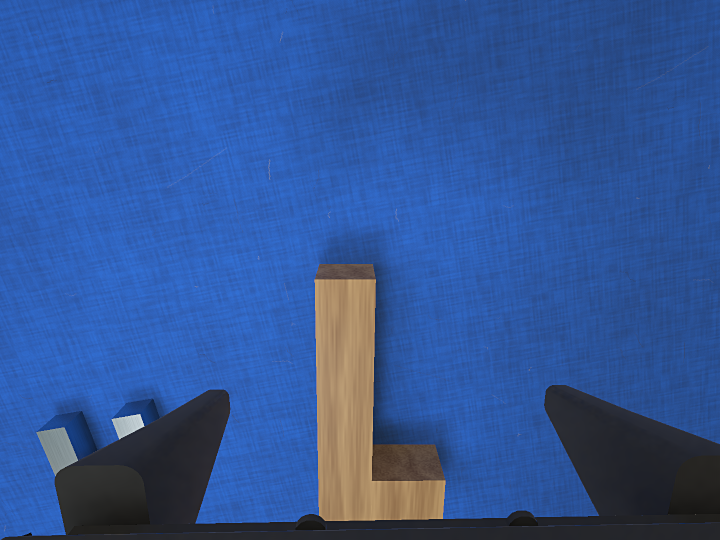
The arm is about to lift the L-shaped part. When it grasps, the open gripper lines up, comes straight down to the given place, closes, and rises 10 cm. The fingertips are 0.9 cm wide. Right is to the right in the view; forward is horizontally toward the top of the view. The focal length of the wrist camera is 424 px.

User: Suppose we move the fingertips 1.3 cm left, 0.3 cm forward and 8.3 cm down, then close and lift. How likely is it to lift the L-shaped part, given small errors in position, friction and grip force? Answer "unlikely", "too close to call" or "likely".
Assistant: likely
